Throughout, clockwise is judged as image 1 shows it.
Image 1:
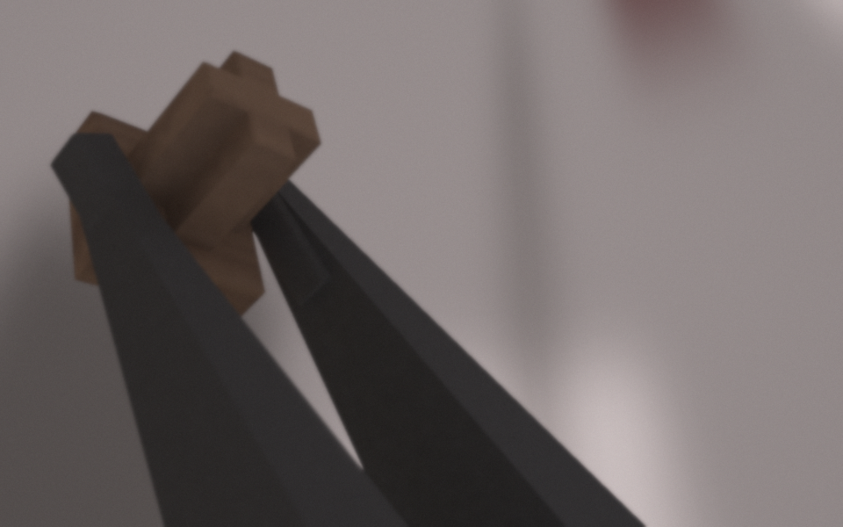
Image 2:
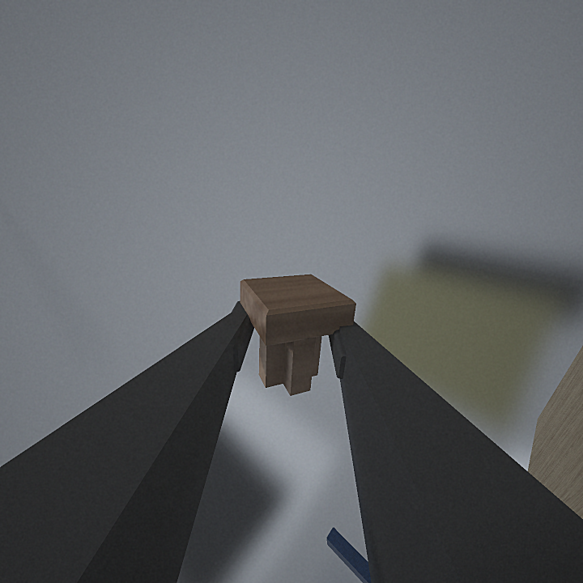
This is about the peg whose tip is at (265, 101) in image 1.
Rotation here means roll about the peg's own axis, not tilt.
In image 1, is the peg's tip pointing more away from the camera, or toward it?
toward
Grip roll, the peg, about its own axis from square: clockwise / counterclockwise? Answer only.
clockwise
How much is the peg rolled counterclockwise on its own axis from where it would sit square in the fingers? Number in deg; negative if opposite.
-25
